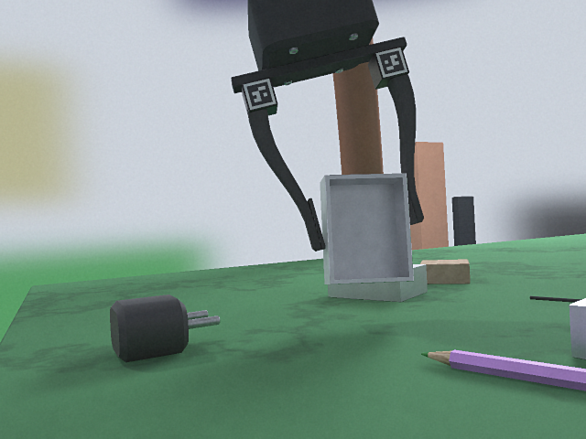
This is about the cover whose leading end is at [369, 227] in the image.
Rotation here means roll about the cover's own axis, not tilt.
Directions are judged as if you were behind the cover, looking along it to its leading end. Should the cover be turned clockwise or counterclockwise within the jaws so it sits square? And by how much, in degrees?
13° clockwise
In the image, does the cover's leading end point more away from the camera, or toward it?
Toward
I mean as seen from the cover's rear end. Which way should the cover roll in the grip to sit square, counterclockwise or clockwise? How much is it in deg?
13° clockwise
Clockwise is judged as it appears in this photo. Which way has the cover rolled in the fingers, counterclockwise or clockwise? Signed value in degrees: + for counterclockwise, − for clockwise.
-13
